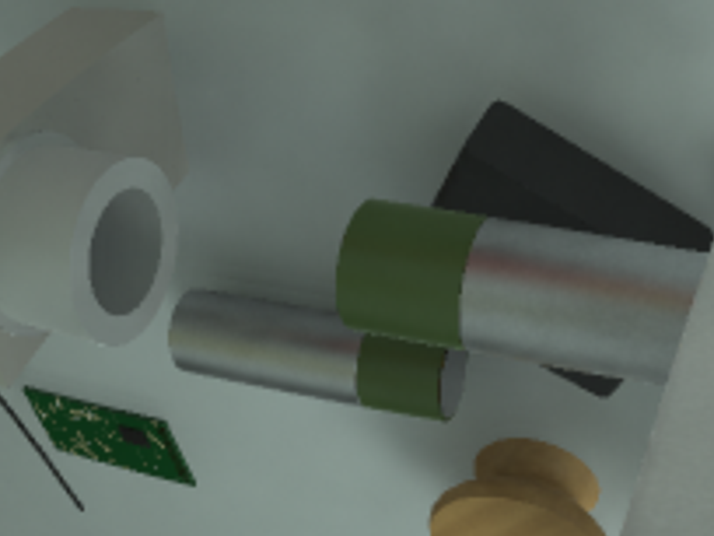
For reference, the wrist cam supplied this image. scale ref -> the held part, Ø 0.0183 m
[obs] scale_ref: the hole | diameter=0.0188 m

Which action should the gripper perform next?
Move the held part 4 mm down in the image and 5 mm towards the camera. Then slide it straight in.
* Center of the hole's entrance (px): (127, 252)
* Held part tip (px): (361, 263)
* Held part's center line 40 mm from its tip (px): (639, 311)
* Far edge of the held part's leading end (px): (383, 268)
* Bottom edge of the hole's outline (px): (117, 316)
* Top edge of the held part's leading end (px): (373, 198)
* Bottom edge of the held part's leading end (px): (350, 329)
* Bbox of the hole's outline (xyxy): [88, 187, 162, 316]
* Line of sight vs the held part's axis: 67 degrees
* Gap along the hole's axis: 38 mm
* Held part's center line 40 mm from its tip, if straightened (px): (639, 312)
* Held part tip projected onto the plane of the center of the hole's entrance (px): (149, 225)
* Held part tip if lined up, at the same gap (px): (343, 293)
